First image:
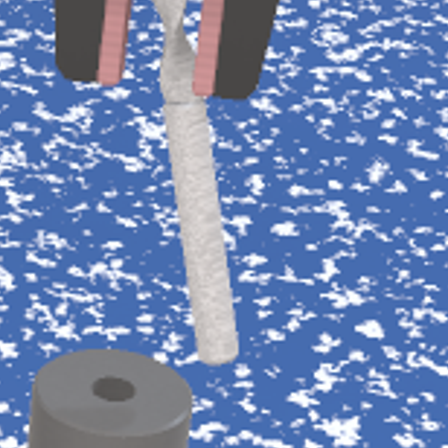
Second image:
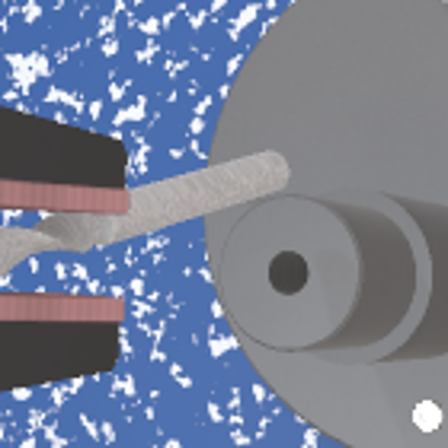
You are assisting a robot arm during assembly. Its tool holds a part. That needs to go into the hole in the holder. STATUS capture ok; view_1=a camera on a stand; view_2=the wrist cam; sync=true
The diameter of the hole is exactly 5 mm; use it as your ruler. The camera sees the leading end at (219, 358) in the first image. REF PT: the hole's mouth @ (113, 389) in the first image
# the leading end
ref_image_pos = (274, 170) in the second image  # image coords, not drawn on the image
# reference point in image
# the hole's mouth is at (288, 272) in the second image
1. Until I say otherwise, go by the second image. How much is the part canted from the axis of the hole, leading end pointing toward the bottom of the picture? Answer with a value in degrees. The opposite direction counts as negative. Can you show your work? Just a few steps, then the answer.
Leading end at (274, 170)
30 mm back along its center line: (87, 226)
If it were straight, that would be at (126, 140)
The difference has a component of 89.4 px toward the bottom of the picture
At about 11.08 px/mm, that's 89.4 / 11.08 = 8.1 mm
Its rear end leans asin(8.1 / 30) = 16° that way, so its leading end points toward the top of the picture
So: -16

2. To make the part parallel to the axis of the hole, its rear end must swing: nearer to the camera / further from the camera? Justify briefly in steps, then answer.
Leading end at (274, 170)
30 mm back along its center line: (87, 226)
If it were straight, that would be at (126, 140)
The difference has a component of 37.2 px further from the camera
At about 9.51 px/mm, that's 37.2 / 9.51 = 3.9 mm
Its rear end leans asin(3.9 / 30) = 7° that way, so its leading end points nearer to the camera
So: nearer

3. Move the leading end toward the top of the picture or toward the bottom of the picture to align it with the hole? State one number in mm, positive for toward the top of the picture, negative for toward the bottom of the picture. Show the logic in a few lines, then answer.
Leading end at (274, 170), hole at (288, 272)
Gap along the axis ≈ 6.1 mm
Pushed straight in, it lands at (298, 175)
Its miss has a component of 98.5 px toward the top of the picture
Scale that way ≈ 8.94 px/mm
Offset = 98.5 / 8.94 = 11.0 mm
So: -11.0

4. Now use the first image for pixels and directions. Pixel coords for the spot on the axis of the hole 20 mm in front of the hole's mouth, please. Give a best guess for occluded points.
(132, 228)

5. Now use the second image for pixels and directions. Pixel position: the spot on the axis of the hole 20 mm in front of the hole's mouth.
(201, 268)

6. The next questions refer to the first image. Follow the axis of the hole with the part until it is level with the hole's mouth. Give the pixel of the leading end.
(212, 406)
